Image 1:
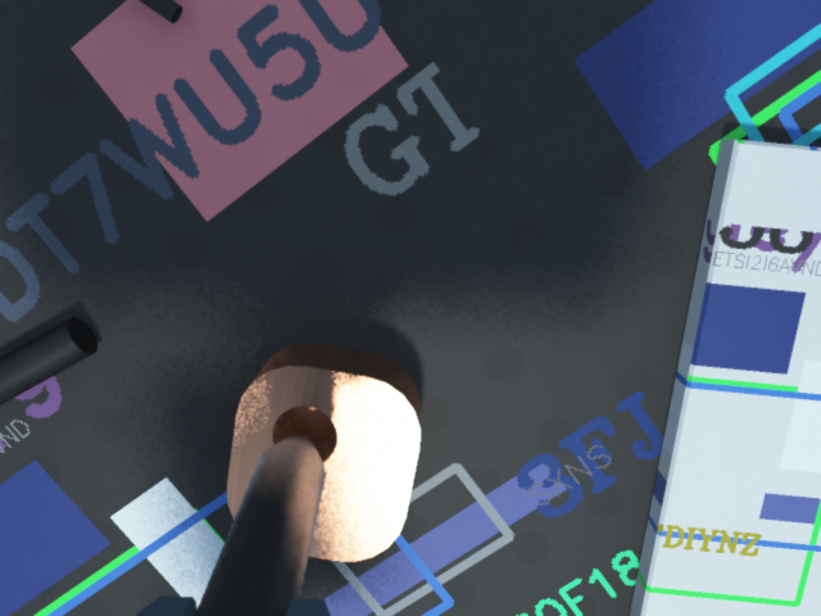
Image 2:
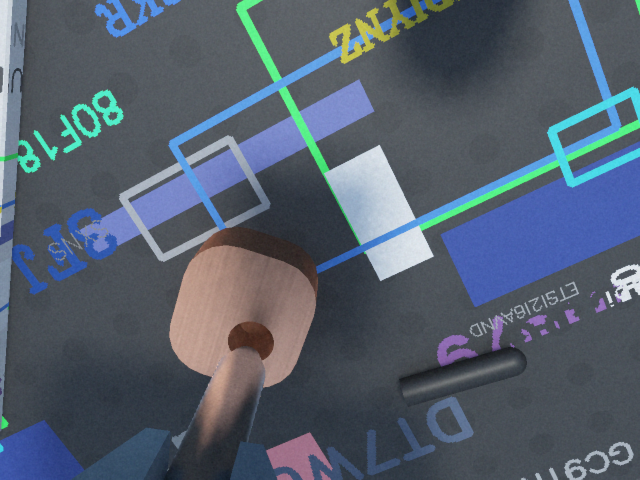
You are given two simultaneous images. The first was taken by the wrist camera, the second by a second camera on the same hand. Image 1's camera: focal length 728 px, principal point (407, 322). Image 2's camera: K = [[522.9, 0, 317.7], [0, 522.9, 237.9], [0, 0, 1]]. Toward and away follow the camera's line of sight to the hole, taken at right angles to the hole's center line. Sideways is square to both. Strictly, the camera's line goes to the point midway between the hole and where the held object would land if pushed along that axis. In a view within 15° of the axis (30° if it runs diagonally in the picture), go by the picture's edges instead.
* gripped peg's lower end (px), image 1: (297, 453)
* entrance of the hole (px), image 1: (304, 437)
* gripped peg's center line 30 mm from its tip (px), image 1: (259, 573)
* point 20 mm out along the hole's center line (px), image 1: (281, 492)
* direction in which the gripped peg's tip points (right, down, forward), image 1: [0.00, -0.31, 0.95]
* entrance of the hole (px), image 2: (250, 342)
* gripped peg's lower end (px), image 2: (246, 358)
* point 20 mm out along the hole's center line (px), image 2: (235, 392)
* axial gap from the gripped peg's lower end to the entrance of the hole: 7.2 mm
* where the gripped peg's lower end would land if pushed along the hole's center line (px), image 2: (251, 342)
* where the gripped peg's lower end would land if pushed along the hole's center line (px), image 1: (304, 436)

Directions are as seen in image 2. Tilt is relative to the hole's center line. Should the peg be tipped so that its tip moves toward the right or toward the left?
Its tip should move toward the left.

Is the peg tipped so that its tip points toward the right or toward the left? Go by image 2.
Its tip points toward the right.

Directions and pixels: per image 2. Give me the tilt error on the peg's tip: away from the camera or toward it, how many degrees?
Away from the camera, 4°

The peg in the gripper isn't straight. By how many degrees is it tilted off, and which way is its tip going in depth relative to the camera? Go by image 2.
4°, tip away from the camera

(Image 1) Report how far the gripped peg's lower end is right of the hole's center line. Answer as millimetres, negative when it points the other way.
-0.1

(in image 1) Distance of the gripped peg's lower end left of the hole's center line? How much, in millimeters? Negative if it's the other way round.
0.1
